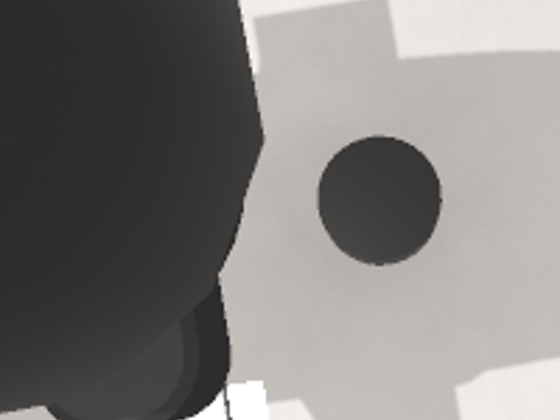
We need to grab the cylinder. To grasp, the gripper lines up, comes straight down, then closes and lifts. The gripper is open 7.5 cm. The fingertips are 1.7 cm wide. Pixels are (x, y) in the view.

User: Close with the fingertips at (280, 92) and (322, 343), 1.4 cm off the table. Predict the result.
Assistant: It slips out as the fingers close.
